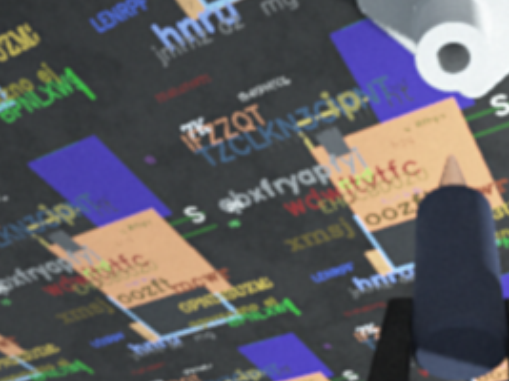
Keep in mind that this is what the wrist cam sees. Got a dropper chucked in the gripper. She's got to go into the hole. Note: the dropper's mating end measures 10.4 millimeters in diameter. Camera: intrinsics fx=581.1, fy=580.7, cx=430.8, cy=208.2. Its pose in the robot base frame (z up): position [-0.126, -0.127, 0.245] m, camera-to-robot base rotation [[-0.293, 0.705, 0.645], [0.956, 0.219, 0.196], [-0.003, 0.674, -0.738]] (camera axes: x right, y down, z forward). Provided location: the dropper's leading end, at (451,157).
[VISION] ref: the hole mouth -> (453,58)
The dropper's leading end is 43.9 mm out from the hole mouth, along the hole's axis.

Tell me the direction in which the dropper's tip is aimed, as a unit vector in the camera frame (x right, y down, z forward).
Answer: [0.00, -0.63, 0.78]
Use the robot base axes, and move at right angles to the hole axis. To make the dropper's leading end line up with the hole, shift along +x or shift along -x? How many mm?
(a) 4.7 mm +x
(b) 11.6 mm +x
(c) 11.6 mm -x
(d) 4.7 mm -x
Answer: d
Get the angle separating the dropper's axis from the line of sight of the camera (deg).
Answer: 34 deg
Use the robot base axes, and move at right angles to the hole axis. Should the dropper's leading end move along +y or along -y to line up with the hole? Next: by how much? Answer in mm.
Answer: +y, 0.1 mm
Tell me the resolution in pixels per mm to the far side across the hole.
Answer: 3.0
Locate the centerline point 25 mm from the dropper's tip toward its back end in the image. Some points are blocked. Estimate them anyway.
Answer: (454,221)
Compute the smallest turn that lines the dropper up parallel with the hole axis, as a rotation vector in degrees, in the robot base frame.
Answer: [-1, 3, 0]
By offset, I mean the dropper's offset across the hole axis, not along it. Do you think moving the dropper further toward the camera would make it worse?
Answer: No
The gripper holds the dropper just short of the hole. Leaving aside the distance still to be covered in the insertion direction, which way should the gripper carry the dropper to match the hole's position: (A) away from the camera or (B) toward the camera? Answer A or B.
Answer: B
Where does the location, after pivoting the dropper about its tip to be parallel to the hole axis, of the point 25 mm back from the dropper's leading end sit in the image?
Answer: (453,226)
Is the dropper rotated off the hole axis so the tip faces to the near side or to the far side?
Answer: Far side
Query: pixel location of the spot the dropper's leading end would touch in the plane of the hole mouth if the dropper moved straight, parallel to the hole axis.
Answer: (448,71)
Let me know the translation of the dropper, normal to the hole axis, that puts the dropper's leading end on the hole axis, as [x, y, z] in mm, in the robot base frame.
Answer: [-4.7, 0.1, 0.0]
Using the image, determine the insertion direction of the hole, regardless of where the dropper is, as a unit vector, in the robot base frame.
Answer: [0.00, 0.00, -1.00]
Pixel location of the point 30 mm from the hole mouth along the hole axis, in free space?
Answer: (456,112)
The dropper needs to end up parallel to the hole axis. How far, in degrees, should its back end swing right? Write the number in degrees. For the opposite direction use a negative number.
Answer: 0
